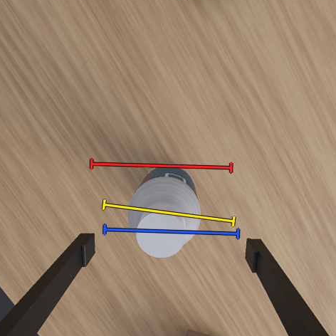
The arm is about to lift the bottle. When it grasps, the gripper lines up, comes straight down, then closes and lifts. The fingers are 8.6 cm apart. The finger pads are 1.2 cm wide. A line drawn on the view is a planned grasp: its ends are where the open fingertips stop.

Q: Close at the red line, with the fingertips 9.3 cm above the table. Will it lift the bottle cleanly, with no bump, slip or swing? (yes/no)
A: no
